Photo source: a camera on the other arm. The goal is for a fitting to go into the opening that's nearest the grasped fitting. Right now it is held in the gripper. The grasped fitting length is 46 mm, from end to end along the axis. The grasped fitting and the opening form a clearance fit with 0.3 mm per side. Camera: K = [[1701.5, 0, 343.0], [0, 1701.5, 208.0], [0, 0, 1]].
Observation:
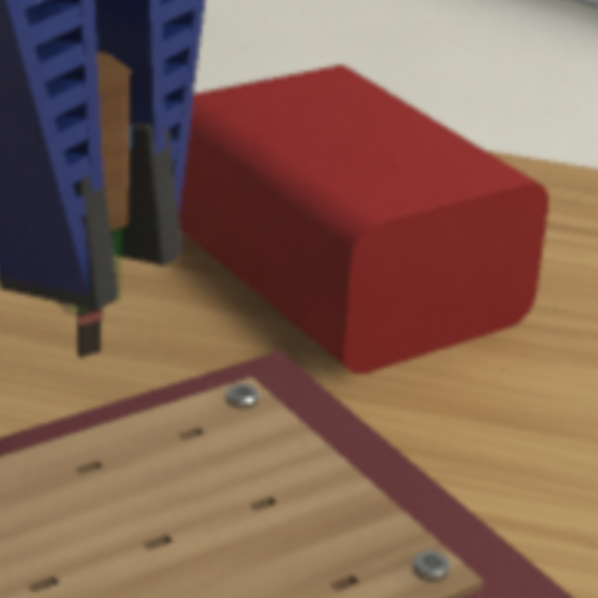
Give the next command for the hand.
It's lined up and straight, so slide it straight in.

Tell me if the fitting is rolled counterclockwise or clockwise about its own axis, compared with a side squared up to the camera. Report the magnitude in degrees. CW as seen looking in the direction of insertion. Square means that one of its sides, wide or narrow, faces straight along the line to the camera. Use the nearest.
Can't tell exactly from this view: somewhere between 6° counterclockwise and 56° counterclockwise. I'd look again from closer, or from another side.

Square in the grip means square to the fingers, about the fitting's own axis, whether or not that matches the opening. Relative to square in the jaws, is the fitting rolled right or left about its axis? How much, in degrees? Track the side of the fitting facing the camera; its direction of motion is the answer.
Can't tell exactly from this view: probably between 40° left and 10° right. A closer look or another angle would help.
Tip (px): (88, 353)
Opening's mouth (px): (88, 467)
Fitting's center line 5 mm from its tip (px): (89, 324)
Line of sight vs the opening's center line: 54°
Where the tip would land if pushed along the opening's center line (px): (88, 467)
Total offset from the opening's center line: 0 mm
